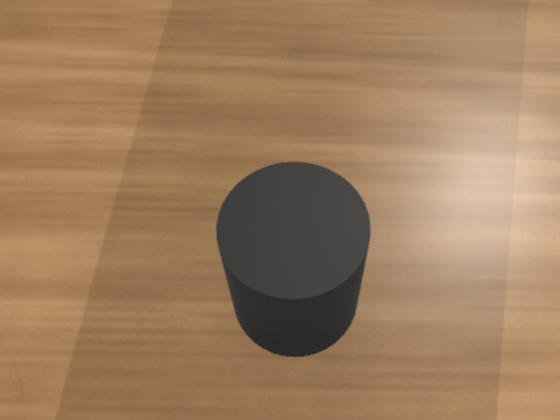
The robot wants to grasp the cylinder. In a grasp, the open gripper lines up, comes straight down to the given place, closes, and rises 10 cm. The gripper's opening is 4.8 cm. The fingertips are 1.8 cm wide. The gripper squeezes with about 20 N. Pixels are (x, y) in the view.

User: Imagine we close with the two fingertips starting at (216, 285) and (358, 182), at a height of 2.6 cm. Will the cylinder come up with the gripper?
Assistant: Yes
